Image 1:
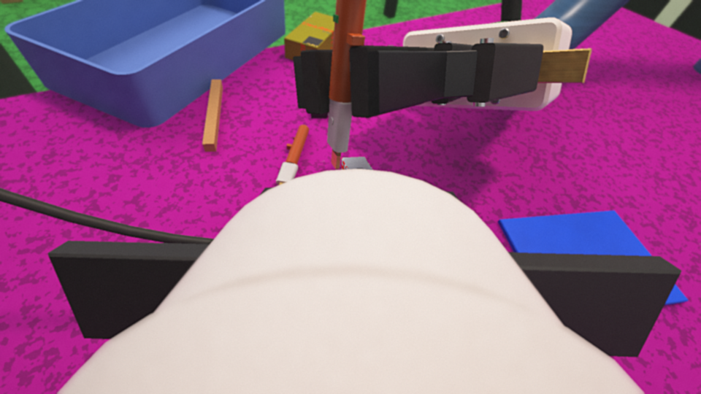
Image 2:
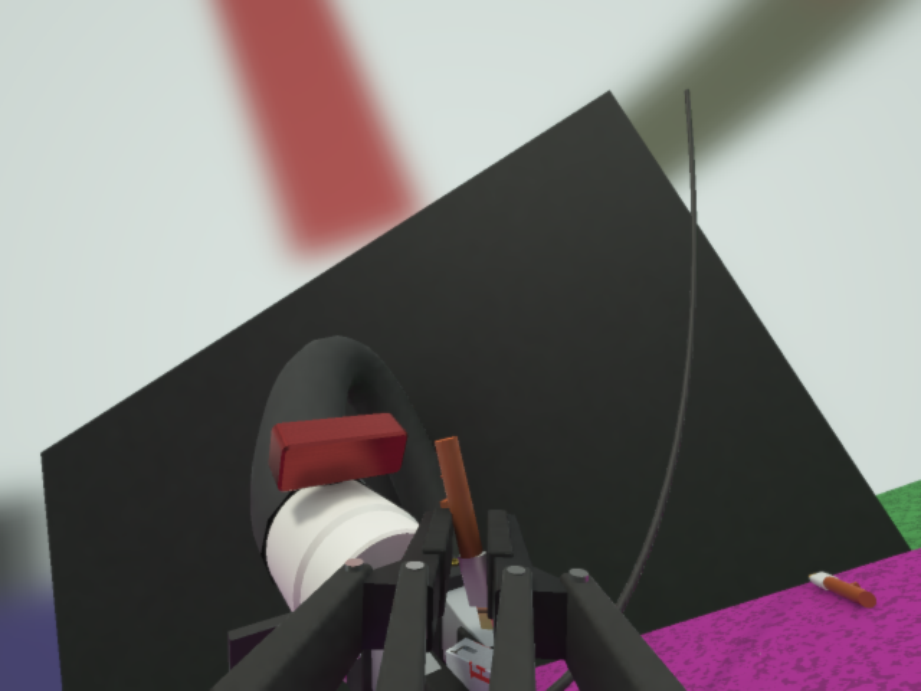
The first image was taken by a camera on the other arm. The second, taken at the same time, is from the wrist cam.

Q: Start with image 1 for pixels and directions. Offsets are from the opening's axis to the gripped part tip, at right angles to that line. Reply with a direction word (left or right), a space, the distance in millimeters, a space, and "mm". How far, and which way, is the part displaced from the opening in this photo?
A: left 9.3 mm
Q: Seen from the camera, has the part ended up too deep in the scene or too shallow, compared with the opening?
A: Too shallow
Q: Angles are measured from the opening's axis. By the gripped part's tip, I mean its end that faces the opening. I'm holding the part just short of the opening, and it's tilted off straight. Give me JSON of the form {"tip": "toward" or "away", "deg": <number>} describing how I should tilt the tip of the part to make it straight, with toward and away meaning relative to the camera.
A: {"tip": "toward", "deg": 7}
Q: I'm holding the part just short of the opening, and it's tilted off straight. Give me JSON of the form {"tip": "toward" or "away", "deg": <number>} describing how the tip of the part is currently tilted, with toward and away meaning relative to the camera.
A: {"tip": "away", "deg": 7}
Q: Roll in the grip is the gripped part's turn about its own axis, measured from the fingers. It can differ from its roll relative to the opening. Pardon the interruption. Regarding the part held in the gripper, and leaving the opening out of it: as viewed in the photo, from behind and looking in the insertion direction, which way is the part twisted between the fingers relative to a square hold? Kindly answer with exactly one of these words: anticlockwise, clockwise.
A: clockwise
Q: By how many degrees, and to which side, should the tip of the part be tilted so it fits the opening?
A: 5° to the right
